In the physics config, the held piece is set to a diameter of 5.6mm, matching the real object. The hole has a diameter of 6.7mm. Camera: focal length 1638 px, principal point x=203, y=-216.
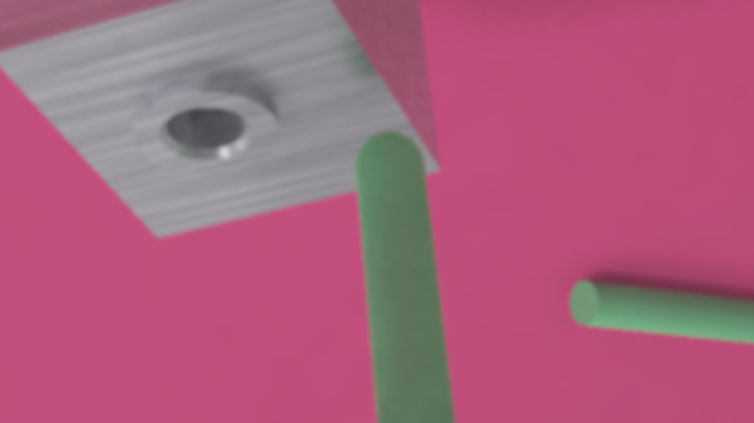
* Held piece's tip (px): x=387, y=137
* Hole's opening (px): x=206, y=133
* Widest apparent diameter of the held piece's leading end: 31 px
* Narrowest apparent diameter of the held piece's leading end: 17 px
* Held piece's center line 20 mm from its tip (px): x=411, y=369
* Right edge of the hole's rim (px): x=245, y=132
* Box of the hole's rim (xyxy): [166, 111, 246, 155]
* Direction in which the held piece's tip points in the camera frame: [-0.01, -0.71, 0.71]
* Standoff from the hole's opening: 1.6 mm
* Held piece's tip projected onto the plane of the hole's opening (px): x=385, y=120
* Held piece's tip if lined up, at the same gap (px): x=206, y=150
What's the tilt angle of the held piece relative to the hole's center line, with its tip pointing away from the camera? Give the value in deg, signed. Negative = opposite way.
0
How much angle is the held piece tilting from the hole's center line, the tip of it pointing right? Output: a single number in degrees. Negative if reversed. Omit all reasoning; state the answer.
0
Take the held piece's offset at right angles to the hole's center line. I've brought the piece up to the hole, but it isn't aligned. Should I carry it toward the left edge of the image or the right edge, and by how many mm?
The left edge, 15.0 mm
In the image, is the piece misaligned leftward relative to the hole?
No
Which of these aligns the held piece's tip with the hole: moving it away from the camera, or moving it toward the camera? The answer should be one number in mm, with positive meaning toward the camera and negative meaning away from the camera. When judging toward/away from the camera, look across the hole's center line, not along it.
-0.7
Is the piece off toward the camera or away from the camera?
toward the camera
